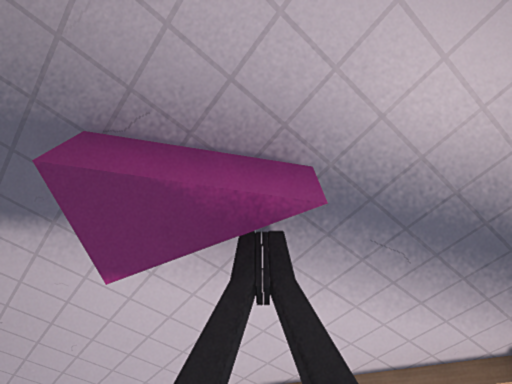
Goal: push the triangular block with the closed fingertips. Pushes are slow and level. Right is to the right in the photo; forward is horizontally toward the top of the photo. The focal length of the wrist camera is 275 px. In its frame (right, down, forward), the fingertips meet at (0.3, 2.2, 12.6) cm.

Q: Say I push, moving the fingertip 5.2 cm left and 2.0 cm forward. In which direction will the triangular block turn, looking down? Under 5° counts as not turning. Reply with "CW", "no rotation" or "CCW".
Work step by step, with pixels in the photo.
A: The push goes from (261, 239) to (138, 202).
In the photo, it goes mostly left.
The center of mass is at (166, 200). Projected to the push's height, it's at (170, 192).
The push's line passes below the center of mass.
Pushing left, below the center of mass, turns it clockwise.
Answer: CW

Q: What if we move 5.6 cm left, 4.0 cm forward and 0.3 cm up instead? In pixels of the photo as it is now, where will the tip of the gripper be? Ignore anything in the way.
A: (114, 162)

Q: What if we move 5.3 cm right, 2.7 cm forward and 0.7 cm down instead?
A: (387, 180)

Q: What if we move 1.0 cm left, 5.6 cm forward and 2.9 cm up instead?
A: (229, 147)
